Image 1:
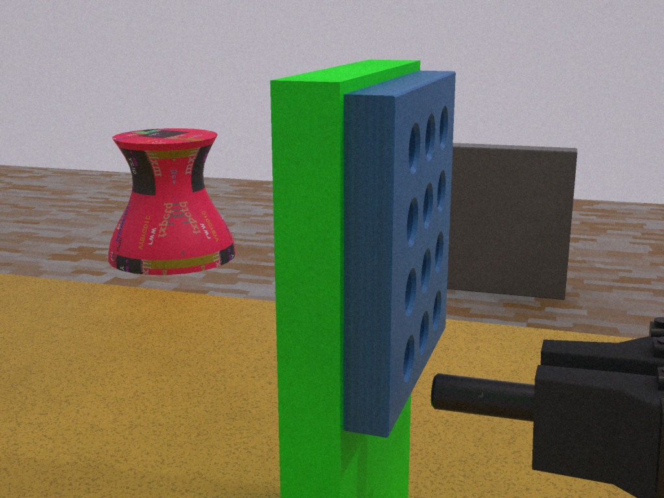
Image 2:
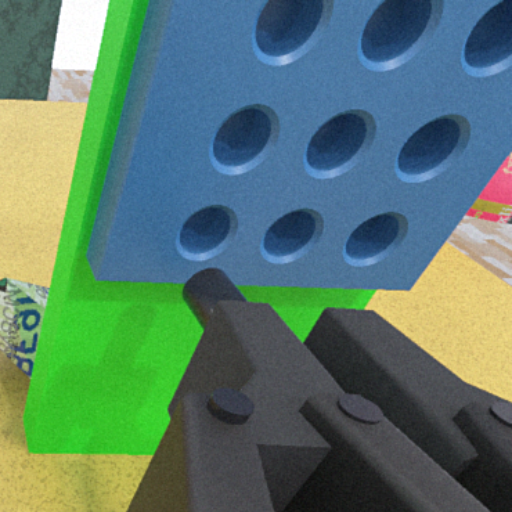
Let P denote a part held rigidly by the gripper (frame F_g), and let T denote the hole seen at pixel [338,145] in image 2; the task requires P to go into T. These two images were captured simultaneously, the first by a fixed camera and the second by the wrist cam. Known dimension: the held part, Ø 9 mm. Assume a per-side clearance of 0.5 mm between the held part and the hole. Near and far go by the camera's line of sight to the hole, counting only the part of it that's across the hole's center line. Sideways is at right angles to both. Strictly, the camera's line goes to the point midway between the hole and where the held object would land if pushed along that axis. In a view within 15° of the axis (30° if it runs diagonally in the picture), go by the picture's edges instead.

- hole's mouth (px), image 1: (426, 270)
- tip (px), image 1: (433, 390)
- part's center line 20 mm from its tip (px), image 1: (514, 400)
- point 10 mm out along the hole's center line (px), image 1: (463, 274)
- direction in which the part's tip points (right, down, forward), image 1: [-0.96, -0.07, 0.27]
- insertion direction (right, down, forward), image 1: [-0.95, -0.09, 0.31]
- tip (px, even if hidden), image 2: (203, 285)
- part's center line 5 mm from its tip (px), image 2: (213, 299)
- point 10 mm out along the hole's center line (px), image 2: (370, 166)
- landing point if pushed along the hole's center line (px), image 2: (192, 268)
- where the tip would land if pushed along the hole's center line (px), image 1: (408, 387)
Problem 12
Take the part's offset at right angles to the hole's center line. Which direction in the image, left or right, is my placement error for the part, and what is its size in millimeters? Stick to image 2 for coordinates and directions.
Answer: Left, 31.1 mm
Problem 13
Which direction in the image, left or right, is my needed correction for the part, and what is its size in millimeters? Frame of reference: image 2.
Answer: Right, 31.1 mm
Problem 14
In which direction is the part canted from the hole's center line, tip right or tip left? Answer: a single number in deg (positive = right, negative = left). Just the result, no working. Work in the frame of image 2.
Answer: -1
